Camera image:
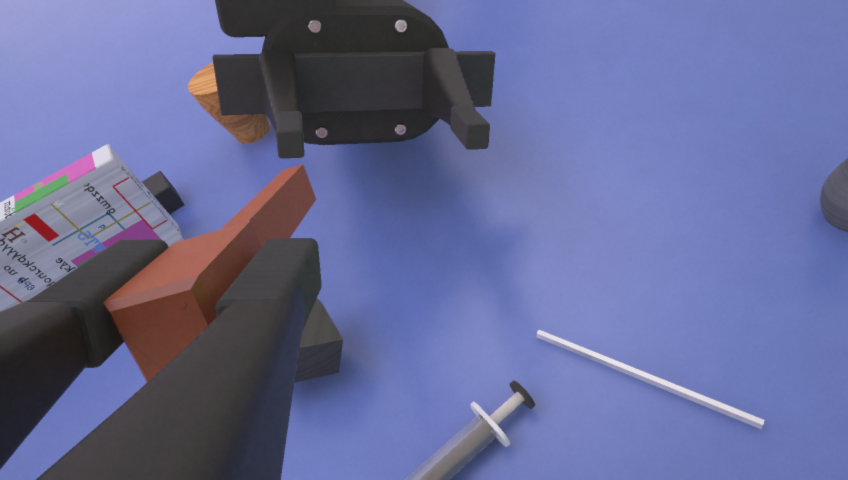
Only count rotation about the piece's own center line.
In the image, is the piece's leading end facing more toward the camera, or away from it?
away
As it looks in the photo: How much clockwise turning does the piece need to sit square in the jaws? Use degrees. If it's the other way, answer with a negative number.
16
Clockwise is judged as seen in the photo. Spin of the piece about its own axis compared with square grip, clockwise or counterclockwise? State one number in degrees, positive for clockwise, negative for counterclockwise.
-16
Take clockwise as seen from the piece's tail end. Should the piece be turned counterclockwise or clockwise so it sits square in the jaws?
clockwise
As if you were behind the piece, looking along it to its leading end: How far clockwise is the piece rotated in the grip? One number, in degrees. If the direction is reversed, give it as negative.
-16
